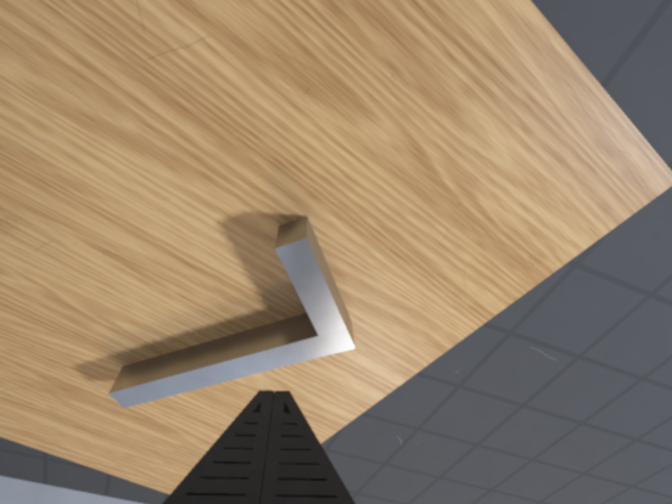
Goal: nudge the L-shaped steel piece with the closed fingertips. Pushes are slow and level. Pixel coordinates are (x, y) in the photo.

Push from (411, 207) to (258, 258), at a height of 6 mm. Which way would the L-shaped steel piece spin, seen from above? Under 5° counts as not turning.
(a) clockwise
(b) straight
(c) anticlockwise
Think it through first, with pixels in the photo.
In the photo, it goes mostly left.
The center of mass is at (248, 338). Projected to the push's height, it's at (249, 333).
The push's line passes above the center of mass.
Pushing left, above the center of mass, turns it counterclockwise.
Answer: c
